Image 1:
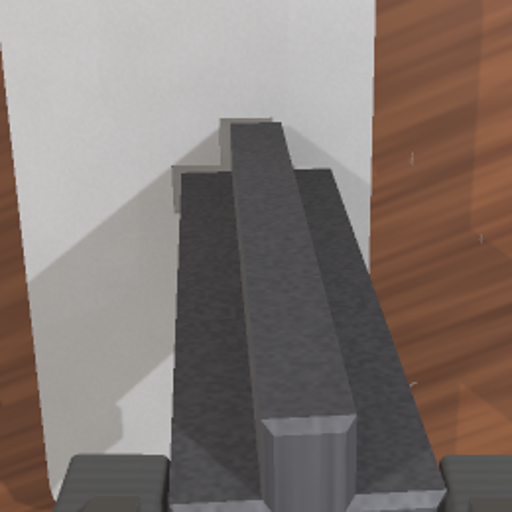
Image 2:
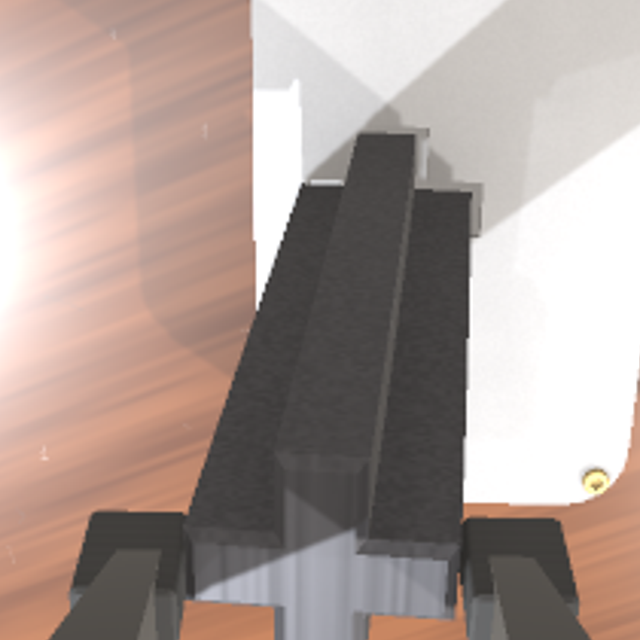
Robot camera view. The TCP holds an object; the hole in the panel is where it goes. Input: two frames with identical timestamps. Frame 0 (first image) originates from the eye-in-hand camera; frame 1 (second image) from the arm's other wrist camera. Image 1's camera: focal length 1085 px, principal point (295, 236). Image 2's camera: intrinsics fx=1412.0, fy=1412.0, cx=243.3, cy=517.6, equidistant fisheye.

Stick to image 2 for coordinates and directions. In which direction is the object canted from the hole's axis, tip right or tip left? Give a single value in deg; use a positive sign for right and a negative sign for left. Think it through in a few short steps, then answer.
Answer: Tip at (385, 211)
50 mm back along its center line: (362, 341)
If it were straight, that would be at (397, 338)
The difference has a component of 35.2 px left
At about 7.45 px/mm, that's 35.2 / 7.45 = 4.7 mm
Its tail end leans asin(4.7 / 50) = 5° that way, so its tip points right
So: 5
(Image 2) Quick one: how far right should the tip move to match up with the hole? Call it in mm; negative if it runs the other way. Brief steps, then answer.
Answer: Tip at (385, 211), hole at (396, 208)
Gap along the axis ≈ 1.4 mm
Pushed straight in, it lands at (385, 208)
Its miss has a component of 10.9 px left
Scale that way ≈ 5.99 px/mm
Offset = 10.9 / 5.99 = 1.8 mm
So: 1.8
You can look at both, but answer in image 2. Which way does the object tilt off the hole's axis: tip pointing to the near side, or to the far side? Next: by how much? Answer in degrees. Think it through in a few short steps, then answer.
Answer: Tip at (385, 211)
50 mm back along its center line: (362, 341)
If it were straight, that would be at (397, 338)
The difference has a component of 0.5 px to the far side
At about 6.74 px/mm, that's 0.5 / 6.74 = 0.1 mm
Its tail end leans asin(0.1 / 50) = 0° that way
So: 0°
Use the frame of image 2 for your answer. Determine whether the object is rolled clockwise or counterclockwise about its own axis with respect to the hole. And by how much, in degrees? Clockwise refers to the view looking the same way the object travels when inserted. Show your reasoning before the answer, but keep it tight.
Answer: Across its tip, its midline runs from (308, 207) to (463, 215)
Matched to the hole, that would run from (308, 207) to (463, 215)
So it's rolled about 0°
So: 0°
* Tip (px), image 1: (256, 192)
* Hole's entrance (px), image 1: (247, 189)
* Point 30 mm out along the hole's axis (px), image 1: (238, 252)
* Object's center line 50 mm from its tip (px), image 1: (274, 306)
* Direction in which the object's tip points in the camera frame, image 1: [-0.08, -0.37, 0.92]
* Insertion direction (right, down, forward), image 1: [0.01, -0.39, 0.92]
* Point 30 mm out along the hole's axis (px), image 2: (404, 277)
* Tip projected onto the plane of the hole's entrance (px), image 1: (257, 189)
